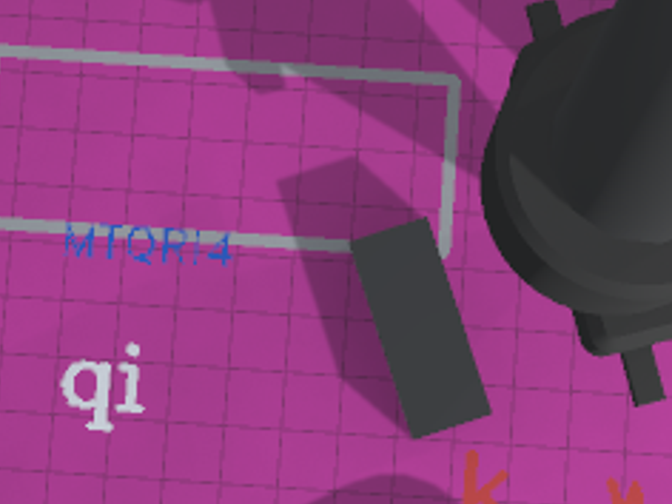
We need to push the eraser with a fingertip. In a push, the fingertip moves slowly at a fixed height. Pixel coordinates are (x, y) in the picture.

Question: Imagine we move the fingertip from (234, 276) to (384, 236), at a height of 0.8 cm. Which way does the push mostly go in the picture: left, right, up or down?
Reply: right

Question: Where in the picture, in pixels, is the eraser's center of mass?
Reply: (419, 328)

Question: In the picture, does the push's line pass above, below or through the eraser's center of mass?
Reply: Above it

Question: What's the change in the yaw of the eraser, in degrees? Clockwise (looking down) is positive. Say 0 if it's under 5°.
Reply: 21
